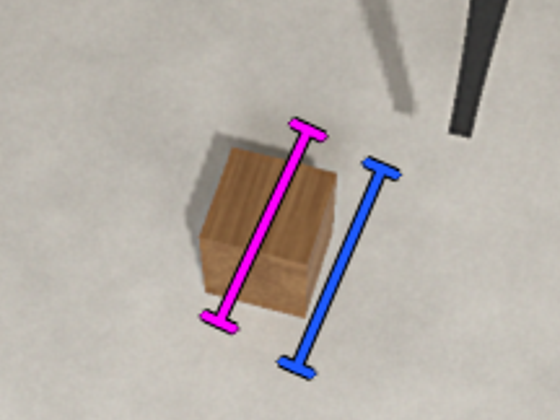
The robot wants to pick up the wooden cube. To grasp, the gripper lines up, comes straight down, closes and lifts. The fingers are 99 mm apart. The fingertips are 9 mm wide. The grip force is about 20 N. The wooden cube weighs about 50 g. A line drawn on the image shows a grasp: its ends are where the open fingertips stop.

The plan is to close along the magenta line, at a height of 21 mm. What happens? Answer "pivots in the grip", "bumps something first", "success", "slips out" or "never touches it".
success
